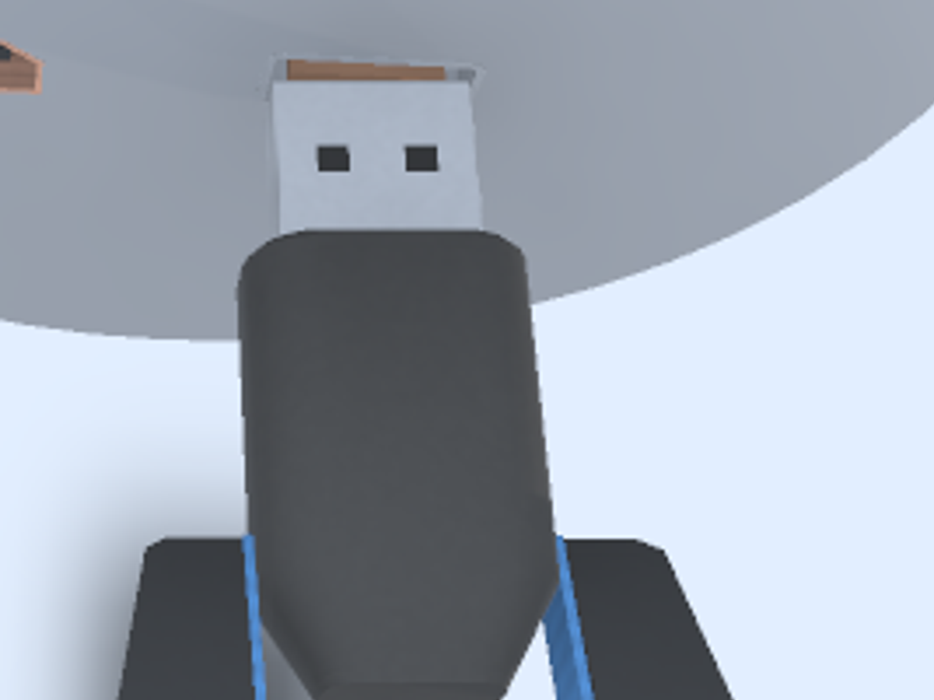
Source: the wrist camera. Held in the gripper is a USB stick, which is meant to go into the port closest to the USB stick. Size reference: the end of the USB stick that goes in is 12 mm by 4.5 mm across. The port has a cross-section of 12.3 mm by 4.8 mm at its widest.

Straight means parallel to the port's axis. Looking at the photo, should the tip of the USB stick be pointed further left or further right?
It should be pointed further right.

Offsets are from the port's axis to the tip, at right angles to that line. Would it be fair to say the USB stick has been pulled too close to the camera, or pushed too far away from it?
pushed
